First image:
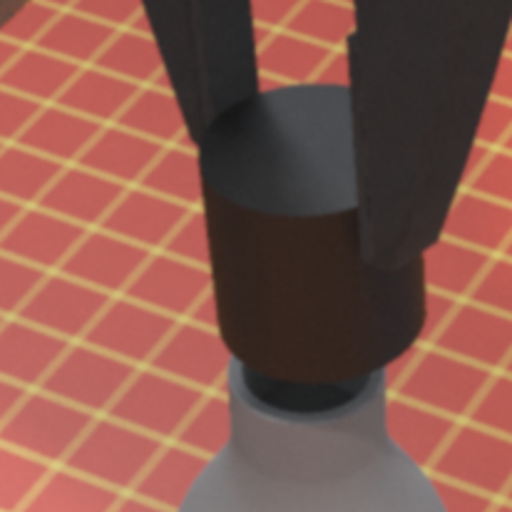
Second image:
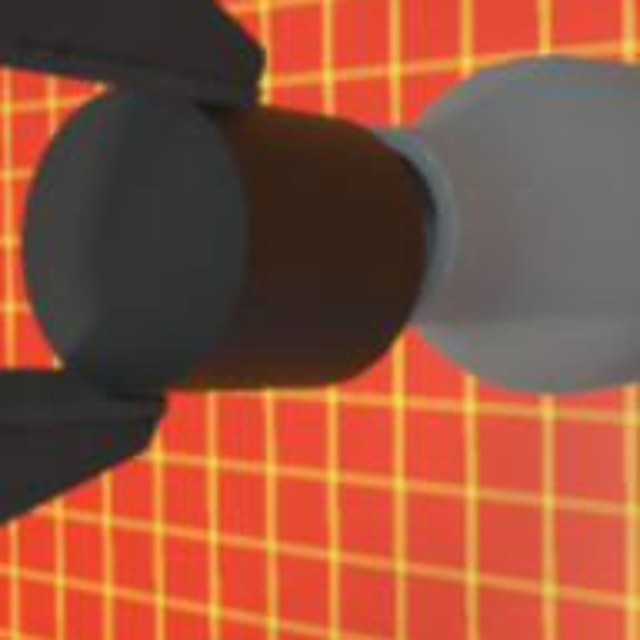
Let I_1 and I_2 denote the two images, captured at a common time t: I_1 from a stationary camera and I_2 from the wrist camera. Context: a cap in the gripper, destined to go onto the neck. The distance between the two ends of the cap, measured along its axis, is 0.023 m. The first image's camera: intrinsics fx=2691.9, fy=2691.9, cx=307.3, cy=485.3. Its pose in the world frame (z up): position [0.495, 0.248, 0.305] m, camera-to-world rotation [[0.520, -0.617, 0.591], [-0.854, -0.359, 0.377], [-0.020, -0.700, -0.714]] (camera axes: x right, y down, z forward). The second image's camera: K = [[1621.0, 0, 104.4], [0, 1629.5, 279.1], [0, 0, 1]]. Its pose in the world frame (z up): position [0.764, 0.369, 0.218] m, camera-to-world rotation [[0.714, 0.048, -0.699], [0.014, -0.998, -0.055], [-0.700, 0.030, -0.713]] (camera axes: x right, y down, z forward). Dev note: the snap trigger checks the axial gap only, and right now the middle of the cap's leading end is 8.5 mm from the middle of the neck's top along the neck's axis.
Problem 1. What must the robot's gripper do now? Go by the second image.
Tilt the cap's rear end 3.4° toward the bottom of the picture, pivoting on its leading end. Shift the cap 2.0 mm toward the top of the picture. Then guide it straight on.
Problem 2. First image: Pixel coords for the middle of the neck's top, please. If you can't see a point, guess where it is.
(306, 368)
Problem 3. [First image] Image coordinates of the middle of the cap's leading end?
(322, 315)
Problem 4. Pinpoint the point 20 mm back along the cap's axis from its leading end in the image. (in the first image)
(309, 168)
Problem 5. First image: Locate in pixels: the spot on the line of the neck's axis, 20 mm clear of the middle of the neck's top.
(302, 230)
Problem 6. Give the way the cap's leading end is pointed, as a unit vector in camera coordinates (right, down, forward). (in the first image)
[0.07, 0.72, 0.69]
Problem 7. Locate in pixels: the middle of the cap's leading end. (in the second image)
(311, 251)
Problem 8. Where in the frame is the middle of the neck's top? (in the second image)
(367, 227)
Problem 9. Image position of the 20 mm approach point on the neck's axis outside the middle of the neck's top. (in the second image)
(220, 229)
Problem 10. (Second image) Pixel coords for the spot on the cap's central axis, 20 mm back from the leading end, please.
(150, 240)
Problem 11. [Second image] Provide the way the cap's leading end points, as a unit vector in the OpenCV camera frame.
[0.70, 0.03, 0.72]
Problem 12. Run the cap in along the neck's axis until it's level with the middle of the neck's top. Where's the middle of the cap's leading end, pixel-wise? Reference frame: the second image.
(370, 250)
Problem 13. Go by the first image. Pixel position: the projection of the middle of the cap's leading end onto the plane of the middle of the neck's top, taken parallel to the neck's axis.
(323, 372)
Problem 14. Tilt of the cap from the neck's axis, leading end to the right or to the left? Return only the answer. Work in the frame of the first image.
right
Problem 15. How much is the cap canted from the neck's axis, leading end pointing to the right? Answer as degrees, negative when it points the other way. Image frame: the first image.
2.7
